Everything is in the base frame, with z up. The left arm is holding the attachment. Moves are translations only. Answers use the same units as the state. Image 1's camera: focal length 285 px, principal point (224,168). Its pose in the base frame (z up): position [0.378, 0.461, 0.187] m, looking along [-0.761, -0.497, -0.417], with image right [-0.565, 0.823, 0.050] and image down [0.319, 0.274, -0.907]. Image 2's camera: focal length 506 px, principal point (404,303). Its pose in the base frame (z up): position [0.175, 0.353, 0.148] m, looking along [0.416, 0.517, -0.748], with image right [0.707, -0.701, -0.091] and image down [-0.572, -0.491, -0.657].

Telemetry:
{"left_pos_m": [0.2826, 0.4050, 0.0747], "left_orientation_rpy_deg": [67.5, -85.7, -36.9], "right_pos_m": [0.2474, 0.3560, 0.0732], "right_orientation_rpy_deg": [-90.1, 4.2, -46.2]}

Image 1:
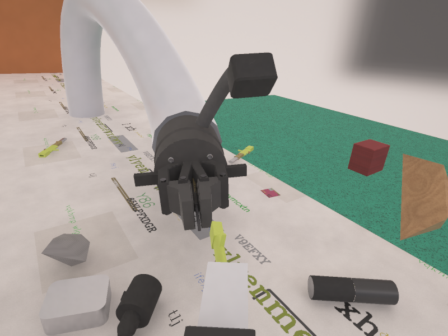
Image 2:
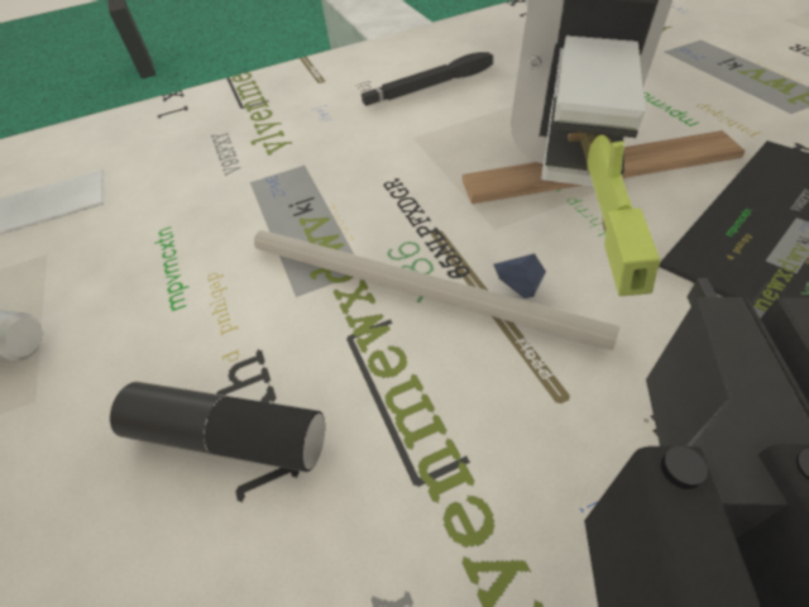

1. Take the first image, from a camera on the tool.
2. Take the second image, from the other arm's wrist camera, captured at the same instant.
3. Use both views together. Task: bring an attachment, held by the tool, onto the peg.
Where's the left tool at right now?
[0.2826, 0.4050, 0.0747]
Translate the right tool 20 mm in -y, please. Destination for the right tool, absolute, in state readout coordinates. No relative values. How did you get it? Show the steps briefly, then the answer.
Now at [0.2474, 0.3560, 0.0732]
Move by [0.0000, -0.0200, 0.0000]
x: 0.2474 + 0.0000 = 0.2474
y: 0.3560 - 0.0200 = 0.3360
z: 0.0732 + 0.0000 = 0.0732
So: [0.2474, 0.3360, 0.0732]
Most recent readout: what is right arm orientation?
[-90.1, 4.2, -46.2]
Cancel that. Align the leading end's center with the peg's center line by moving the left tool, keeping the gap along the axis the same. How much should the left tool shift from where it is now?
[0.0072, -0.0075, -0.0009]
